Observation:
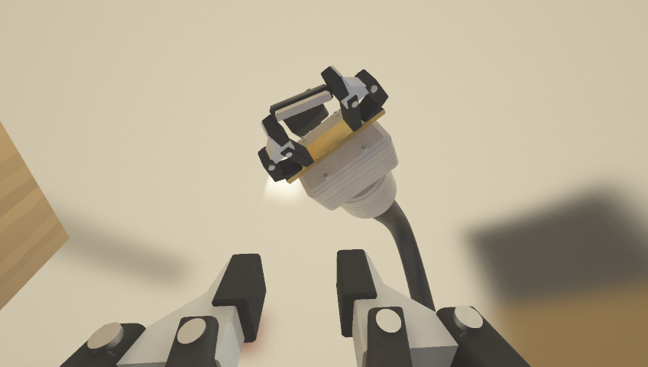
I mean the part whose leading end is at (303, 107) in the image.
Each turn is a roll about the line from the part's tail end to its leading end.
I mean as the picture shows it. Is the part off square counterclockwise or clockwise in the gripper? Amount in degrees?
Clockwise, 16 deg
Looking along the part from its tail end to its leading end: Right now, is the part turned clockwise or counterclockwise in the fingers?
Counterclockwise
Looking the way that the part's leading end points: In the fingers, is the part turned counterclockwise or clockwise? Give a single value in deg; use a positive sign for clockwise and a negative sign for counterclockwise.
-16
